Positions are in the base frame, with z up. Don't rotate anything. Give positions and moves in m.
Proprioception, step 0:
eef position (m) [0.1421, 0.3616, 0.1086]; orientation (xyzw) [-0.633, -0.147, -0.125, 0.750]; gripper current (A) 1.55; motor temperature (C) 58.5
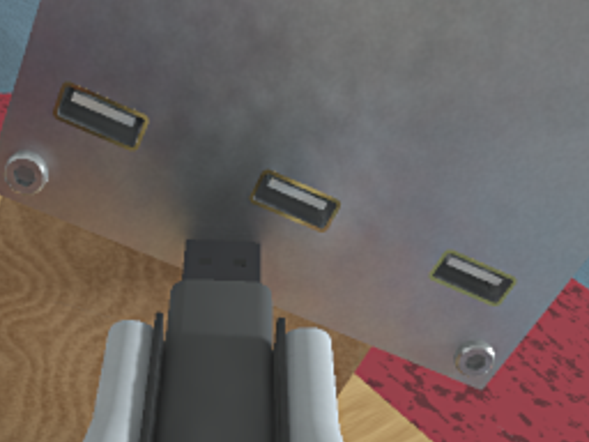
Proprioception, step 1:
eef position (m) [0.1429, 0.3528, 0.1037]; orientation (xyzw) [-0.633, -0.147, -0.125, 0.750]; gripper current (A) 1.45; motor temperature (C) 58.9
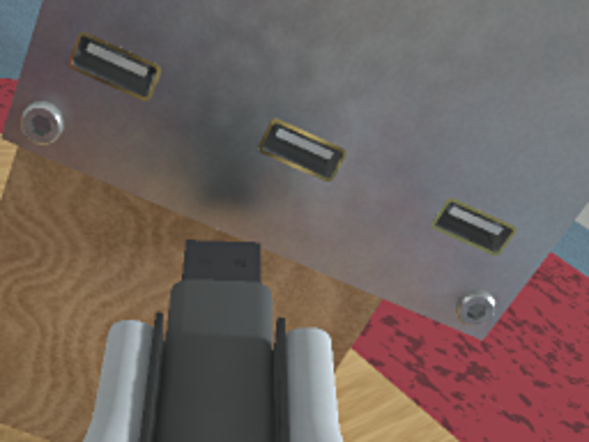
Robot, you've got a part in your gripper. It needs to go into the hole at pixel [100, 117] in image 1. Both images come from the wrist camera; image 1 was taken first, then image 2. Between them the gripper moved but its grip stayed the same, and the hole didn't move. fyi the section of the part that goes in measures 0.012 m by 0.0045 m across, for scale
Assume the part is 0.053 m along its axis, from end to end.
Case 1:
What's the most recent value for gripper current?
1.45 A
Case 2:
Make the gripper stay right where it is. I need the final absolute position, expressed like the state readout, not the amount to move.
[0.1429, 0.3528, 0.1037]
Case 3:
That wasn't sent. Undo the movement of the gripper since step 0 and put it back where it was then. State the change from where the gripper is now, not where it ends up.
[-0.0008, 0.0088, 0.0049]
